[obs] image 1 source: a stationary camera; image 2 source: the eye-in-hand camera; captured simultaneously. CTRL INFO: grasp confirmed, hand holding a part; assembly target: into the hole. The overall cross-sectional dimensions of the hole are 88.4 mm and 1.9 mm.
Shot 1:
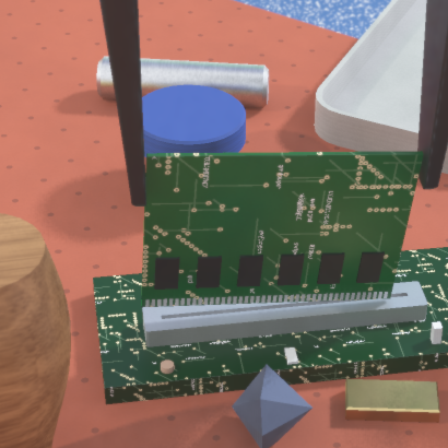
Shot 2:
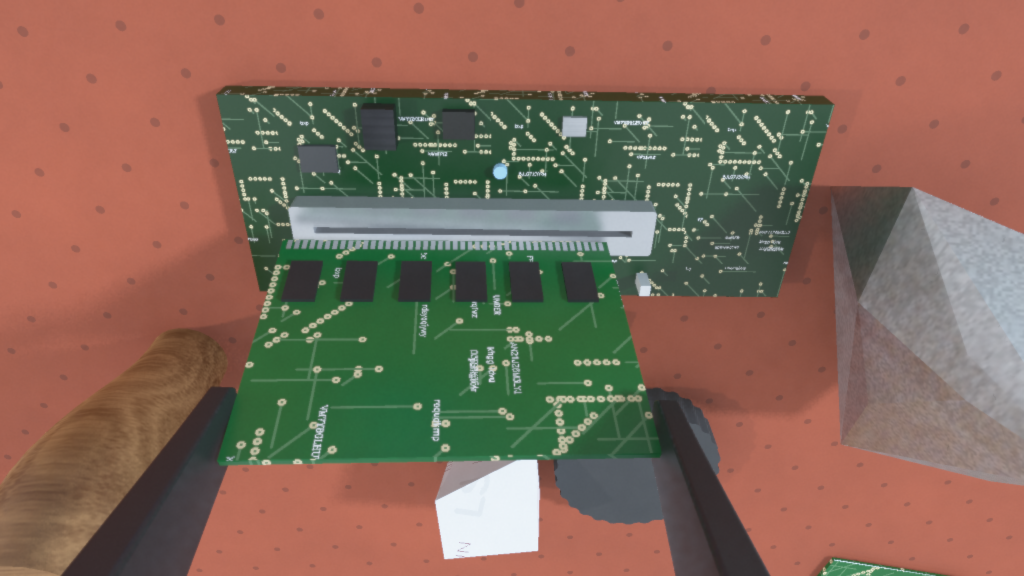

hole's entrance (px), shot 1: x=286, y=305
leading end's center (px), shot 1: x=268, y=301
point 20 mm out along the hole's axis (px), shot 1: x=288, y=260
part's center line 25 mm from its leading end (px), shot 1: x=275, y=251
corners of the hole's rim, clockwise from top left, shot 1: x=166, y=315, x=401, y=293, x=403, y=296, x=166, y=318
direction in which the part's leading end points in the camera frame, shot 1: [-0.15, 0.69, 0.71]
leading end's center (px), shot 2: x=448, y=242
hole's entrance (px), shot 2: x=473, y=232
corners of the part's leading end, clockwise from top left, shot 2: x=291, y=239, x=599, y=241, x=598, y=245, x=292, y=243
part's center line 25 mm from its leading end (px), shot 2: x=447, y=306
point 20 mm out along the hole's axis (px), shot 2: x=471, y=270
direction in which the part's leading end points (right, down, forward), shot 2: [-0.06, -0.68, 0.73]
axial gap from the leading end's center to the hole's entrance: 3.7 mm
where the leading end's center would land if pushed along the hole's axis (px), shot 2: x=448, y=236
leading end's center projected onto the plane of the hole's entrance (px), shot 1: x=268, y=309

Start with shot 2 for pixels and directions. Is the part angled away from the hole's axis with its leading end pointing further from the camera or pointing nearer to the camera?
nearer

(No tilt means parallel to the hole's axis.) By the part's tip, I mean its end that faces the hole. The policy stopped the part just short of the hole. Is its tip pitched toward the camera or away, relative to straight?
Its tip is pitched toward the camera.

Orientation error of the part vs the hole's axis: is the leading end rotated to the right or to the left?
left

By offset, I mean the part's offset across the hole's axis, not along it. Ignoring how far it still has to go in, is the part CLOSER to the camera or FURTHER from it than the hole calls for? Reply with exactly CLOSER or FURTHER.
FURTHER

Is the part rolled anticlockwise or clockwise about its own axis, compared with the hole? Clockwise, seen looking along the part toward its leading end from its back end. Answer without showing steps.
clockwise

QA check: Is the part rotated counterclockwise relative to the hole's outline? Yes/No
No

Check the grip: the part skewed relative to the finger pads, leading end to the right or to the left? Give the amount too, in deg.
left, 3.1°

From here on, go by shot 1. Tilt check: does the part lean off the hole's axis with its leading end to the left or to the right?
left

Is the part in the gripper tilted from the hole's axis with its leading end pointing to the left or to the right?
left
